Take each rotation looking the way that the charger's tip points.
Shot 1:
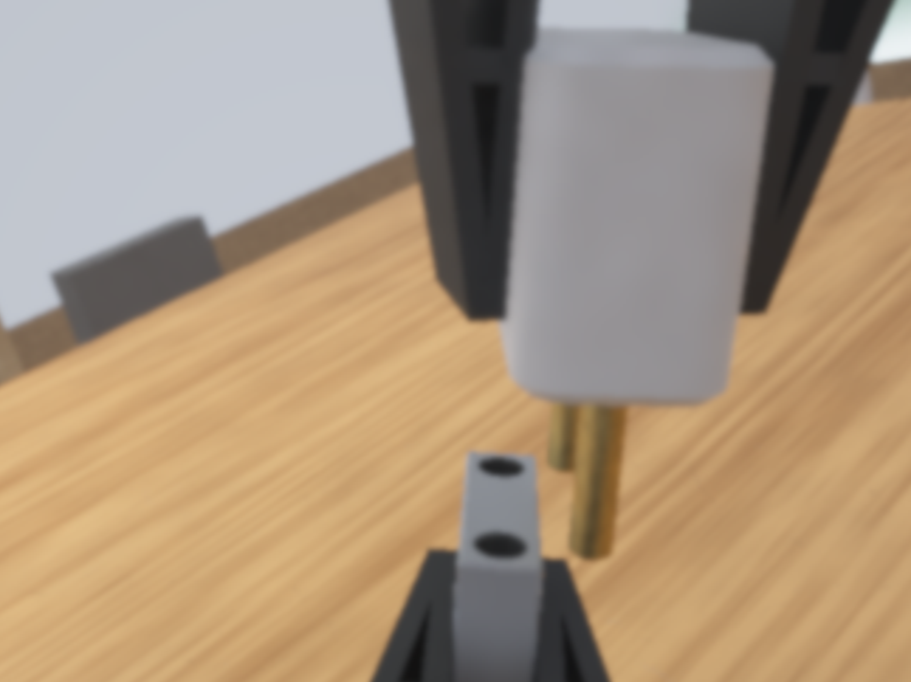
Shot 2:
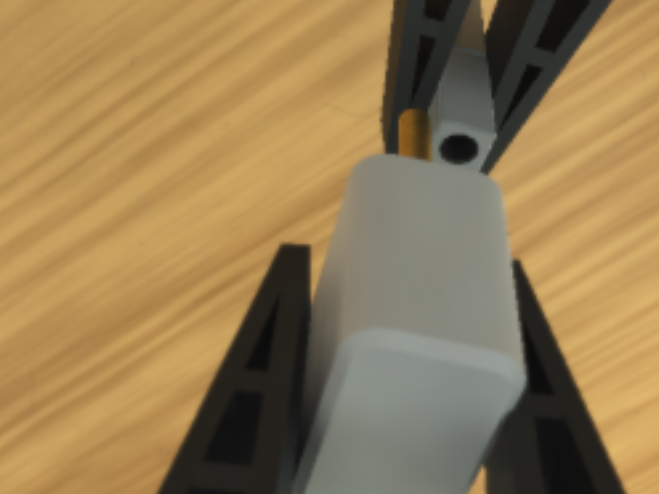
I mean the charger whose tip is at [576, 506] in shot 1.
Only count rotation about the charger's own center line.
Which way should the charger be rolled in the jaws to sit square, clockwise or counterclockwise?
counterclockwise
